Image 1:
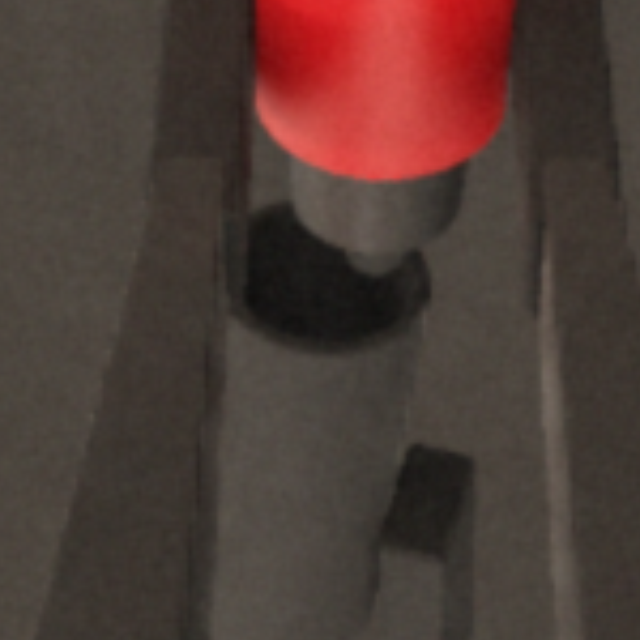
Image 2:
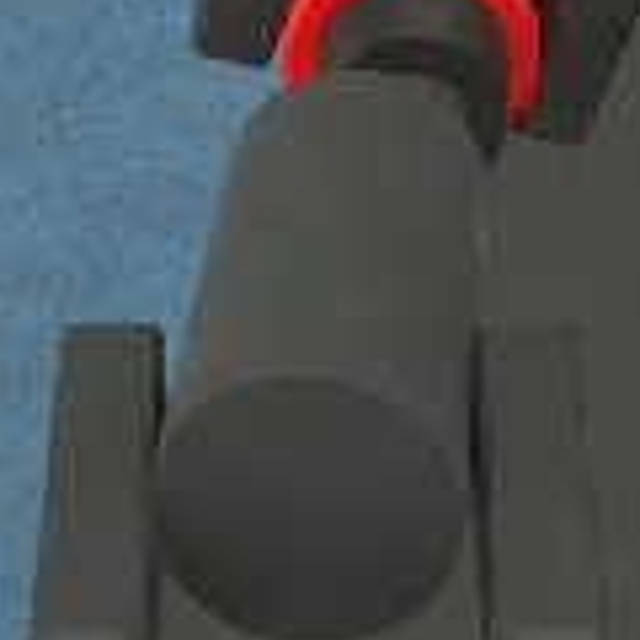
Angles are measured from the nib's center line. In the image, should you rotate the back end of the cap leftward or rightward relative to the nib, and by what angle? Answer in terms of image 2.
Rightward, 4.8°

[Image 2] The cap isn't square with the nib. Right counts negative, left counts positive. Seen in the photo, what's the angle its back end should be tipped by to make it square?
-4.8°

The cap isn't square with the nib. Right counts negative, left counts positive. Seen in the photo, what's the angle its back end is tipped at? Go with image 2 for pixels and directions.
4.8°

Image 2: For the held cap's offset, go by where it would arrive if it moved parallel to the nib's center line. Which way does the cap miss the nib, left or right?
left

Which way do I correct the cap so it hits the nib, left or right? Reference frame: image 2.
right

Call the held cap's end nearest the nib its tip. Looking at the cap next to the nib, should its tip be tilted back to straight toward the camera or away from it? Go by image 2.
Its tip should be tilted back toward the camera.

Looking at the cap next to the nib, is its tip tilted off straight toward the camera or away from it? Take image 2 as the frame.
Its tip is tilted off away from the camera.

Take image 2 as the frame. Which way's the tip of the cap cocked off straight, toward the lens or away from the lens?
Away
